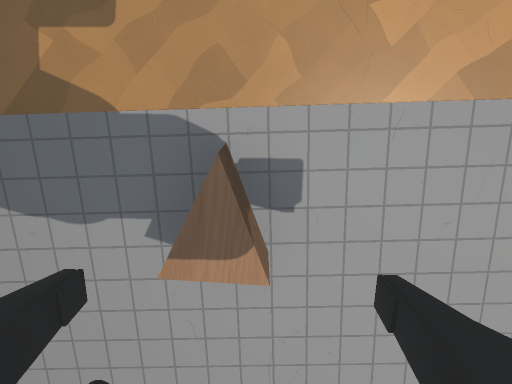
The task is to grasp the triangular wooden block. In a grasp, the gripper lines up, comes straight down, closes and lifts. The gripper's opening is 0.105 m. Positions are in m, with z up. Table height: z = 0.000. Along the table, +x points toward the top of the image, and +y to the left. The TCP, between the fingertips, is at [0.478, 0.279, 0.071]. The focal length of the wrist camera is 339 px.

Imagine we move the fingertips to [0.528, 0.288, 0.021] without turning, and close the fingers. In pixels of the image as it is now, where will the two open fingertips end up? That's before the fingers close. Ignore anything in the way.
[106, 132] and [330, 135]

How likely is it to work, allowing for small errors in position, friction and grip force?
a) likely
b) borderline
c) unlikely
b

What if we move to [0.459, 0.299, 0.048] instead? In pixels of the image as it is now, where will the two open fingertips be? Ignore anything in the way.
[75, 295] and [310, 299]

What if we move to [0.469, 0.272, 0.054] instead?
[125, 281] and [376, 286]
